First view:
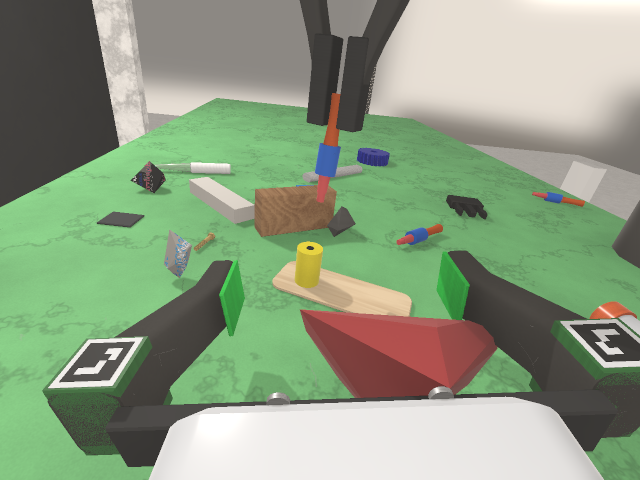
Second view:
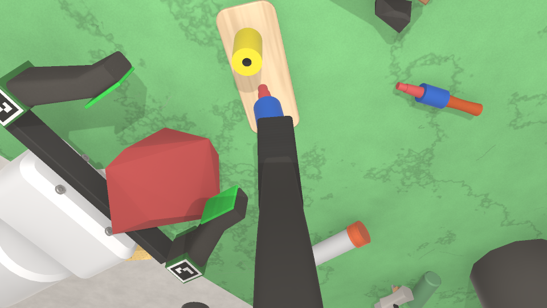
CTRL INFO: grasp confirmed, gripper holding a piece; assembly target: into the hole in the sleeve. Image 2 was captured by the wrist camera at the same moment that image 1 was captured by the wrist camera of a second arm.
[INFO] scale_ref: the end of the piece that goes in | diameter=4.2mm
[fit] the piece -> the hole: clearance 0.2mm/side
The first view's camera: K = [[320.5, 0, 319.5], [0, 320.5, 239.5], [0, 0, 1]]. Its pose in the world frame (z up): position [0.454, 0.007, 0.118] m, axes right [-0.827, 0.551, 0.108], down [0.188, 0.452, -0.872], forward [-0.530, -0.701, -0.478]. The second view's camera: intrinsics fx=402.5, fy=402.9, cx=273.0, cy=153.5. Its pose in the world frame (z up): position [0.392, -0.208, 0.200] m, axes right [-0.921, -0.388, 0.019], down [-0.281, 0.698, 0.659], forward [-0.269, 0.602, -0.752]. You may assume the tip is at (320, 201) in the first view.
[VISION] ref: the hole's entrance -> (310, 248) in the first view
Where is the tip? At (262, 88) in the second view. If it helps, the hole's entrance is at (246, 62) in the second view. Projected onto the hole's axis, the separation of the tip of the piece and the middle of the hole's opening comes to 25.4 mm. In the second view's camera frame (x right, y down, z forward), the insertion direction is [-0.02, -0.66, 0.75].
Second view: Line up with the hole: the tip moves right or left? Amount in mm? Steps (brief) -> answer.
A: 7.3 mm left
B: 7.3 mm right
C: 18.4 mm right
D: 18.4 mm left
Tip at (262, 88), hole at (246, 62)
Gap along the axis ≈ 25.4 mm
Pushed straight in, it lands at (262, 58)
Its miss has a component of 15.7 px right
Scale that way ≈ 2.14 px/mm
Offset = 15.7 / 2.14 = 7.3 mm
=> A
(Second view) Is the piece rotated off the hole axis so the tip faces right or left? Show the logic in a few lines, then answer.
Tip at (262, 88)
10 mm back along its center line: (265, 101)
If it were straight, that would be at (262, 101)
The difference has a component of 3.2 px right
At about 2.49 px/mm, that's 3.2 / 2.49 = 1.3 mm
Its rear end leans asin(1.3 / 10) = 7° that way, so its tip points left
=> left
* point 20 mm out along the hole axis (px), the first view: (313, 215)
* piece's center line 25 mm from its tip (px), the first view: (328, 154)
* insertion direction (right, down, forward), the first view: [-0.11, 0.87, 0.48]
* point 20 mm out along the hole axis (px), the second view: (245, 84)
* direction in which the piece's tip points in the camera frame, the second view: [-0.15, -0.65, 0.75]
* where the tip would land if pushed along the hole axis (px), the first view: (315, 242)
